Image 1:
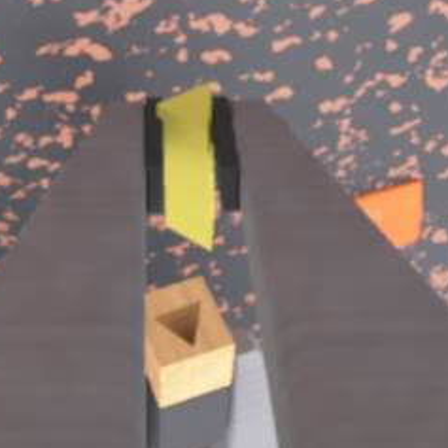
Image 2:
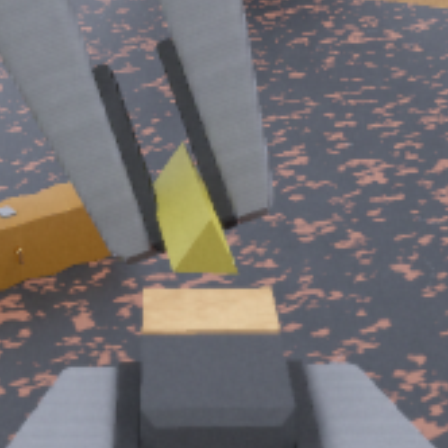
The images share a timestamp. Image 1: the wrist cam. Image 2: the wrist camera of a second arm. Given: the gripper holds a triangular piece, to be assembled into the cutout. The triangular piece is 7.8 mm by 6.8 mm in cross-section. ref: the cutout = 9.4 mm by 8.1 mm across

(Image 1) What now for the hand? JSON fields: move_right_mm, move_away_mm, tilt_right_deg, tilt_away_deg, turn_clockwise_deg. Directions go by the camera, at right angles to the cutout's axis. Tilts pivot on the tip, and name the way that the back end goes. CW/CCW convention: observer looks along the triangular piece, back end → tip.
{"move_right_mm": -1.7, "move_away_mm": 1.9, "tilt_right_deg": 3, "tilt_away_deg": 6, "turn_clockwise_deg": 5}
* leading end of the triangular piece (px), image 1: [197, 227]
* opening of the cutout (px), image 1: [181, 320]
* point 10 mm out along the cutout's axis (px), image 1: [183, 286]
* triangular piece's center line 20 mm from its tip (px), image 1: [193, 150]
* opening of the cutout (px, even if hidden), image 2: [207, 355]
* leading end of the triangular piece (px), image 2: [207, 254]
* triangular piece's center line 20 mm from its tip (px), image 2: [188, 199]
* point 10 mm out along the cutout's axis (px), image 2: [204, 324]
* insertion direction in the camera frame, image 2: [0.03, 0.37, -0.93]
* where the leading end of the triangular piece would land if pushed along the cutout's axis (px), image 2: [215, 333]
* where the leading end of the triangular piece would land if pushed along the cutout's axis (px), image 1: [191, 330]
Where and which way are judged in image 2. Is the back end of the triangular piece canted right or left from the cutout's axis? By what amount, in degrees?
5.0 deg left
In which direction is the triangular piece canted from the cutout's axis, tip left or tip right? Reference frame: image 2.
right
